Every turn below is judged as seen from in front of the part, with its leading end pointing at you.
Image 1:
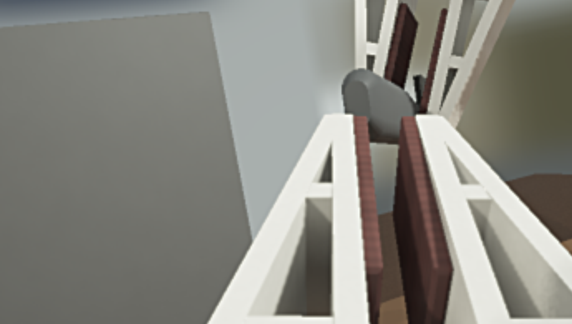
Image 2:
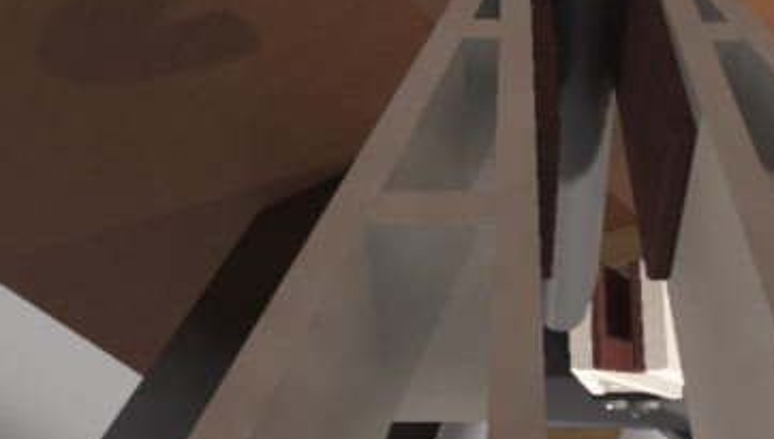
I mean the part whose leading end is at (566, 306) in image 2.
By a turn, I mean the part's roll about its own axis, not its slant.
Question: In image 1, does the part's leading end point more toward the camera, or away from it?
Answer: toward

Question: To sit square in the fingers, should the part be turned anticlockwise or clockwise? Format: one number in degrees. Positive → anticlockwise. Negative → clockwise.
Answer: -20

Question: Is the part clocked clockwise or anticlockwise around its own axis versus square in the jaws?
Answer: anticlockwise

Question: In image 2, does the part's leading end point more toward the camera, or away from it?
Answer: away
